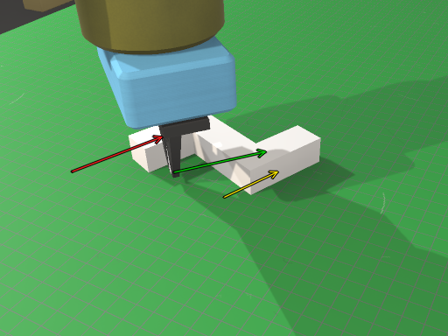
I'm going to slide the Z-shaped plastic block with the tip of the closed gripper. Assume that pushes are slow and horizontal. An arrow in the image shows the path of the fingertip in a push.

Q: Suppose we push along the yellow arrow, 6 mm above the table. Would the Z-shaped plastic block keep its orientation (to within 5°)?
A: No.
